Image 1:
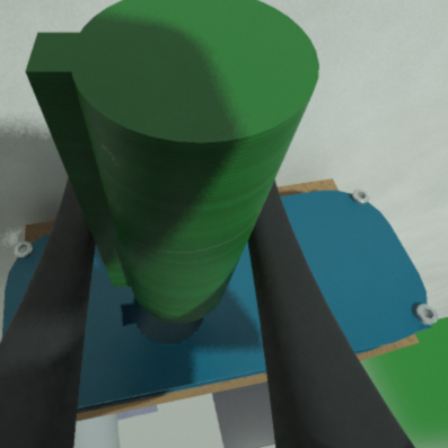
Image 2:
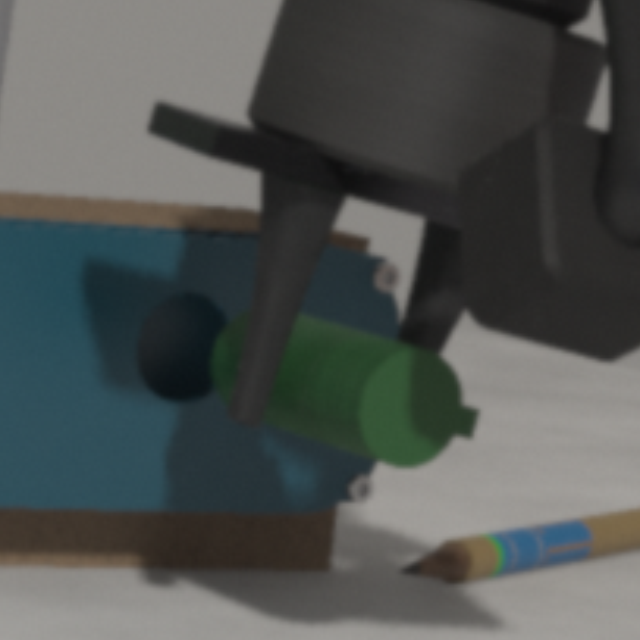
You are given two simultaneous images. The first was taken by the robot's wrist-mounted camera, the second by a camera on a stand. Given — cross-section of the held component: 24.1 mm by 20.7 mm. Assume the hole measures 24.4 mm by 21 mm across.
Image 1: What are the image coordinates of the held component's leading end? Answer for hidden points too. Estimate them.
[178, 274]
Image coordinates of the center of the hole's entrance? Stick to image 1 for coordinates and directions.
[168, 306]
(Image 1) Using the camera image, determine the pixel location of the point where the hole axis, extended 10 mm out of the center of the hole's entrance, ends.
[168, 296]
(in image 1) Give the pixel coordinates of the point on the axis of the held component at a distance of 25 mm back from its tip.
[182, 212]
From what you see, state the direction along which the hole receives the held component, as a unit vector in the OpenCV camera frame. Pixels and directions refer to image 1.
[-0.01, 0.50, 0.87]
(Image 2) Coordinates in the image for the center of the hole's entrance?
[186, 348]
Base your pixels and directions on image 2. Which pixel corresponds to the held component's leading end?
[261, 361]
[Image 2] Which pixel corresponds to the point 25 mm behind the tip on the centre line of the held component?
[332, 384]
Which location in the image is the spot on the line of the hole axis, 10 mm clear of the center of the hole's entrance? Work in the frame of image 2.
[212, 356]
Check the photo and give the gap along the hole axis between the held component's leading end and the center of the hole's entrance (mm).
30.7
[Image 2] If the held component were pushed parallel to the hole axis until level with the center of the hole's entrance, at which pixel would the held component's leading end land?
[180, 336]
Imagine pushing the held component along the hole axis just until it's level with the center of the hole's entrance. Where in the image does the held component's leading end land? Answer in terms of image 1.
[175, 313]
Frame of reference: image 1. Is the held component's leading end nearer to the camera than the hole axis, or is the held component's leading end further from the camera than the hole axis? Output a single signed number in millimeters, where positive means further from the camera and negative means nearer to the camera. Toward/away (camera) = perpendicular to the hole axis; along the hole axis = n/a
-1.8
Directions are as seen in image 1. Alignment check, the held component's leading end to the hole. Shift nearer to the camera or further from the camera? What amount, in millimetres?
1.8 mm further
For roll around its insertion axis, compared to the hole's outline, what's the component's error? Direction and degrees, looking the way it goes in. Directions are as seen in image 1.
Clockwise 9.9°
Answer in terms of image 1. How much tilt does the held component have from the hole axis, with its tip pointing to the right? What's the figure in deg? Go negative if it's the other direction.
0.0
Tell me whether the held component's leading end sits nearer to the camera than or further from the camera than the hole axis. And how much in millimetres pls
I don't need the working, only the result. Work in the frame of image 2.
2.1 mm nearer
